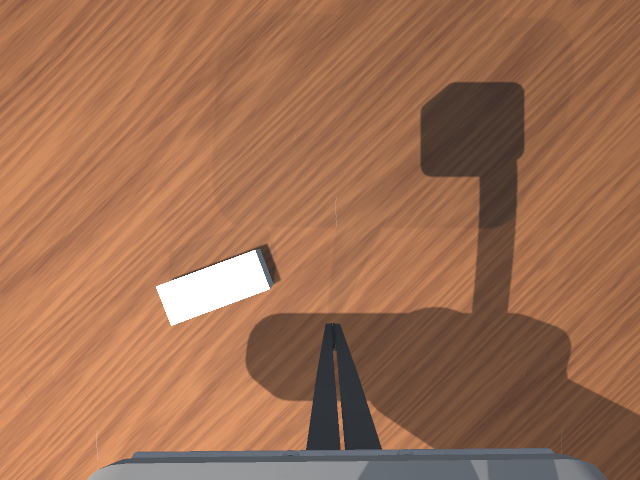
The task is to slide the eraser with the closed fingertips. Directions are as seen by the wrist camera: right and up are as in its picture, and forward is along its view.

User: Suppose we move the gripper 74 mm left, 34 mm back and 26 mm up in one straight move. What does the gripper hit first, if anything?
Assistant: Nothing
